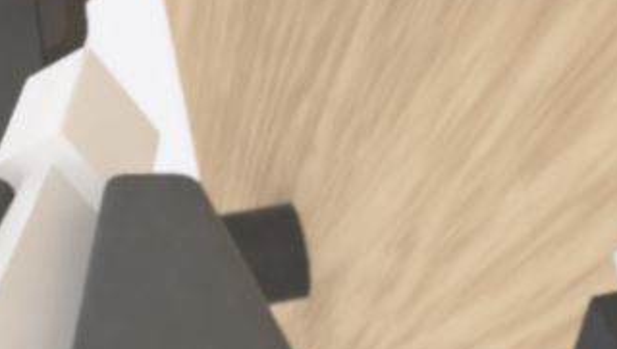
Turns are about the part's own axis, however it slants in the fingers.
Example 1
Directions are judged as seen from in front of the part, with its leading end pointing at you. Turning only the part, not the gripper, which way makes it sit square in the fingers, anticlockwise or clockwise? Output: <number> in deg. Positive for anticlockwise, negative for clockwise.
31
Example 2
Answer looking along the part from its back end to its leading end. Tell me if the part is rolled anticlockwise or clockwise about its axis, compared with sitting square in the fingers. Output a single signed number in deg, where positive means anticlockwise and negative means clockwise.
31
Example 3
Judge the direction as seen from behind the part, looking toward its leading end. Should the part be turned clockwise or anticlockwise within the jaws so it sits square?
clockwise
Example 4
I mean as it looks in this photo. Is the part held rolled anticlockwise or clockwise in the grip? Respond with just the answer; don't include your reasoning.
anticlockwise
